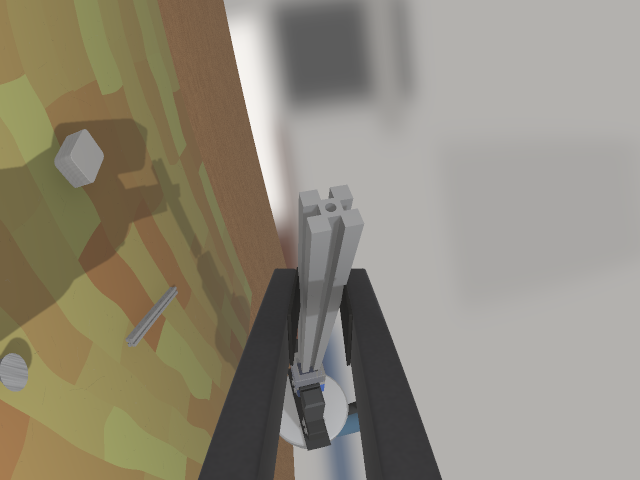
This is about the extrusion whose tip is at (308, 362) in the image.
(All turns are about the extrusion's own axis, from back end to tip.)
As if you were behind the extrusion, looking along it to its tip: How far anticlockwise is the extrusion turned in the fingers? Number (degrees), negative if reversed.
15

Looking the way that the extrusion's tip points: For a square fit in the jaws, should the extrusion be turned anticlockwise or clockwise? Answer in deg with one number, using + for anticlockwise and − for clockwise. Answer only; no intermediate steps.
-15

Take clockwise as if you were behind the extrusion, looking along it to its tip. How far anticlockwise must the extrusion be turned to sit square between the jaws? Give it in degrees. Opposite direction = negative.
-15

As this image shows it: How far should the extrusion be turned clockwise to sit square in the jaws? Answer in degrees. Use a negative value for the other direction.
15
